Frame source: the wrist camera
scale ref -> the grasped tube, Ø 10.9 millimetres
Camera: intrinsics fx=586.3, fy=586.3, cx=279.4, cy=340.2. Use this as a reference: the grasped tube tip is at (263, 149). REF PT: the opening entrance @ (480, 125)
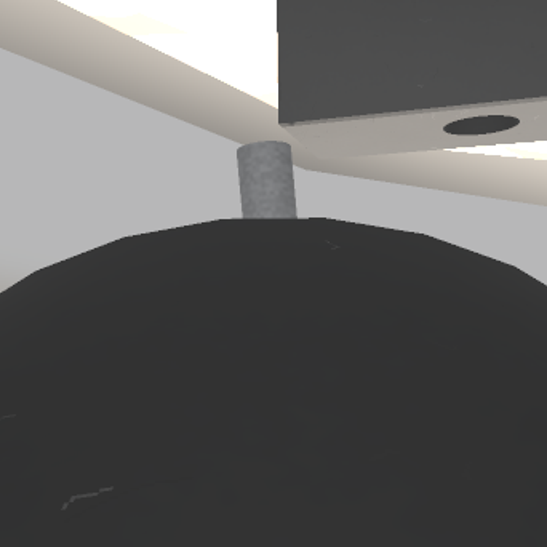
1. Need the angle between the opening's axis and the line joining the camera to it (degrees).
76°

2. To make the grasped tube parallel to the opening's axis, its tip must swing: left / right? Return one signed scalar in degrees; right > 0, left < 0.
5

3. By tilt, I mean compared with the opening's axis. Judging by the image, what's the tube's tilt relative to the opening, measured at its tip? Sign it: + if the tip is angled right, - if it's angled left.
-5°

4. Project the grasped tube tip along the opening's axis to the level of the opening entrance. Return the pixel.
(263, 136)

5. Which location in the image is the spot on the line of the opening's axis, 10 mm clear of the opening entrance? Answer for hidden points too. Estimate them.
(479, 179)

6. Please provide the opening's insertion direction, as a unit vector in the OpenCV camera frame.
[-0.02, -1.00, -0.09]

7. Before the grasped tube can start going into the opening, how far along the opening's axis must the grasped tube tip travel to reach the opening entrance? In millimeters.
2.6 mm

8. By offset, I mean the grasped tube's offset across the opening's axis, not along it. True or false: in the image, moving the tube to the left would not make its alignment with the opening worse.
False

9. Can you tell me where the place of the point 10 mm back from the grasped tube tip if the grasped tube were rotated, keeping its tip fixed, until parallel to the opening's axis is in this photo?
(264, 200)
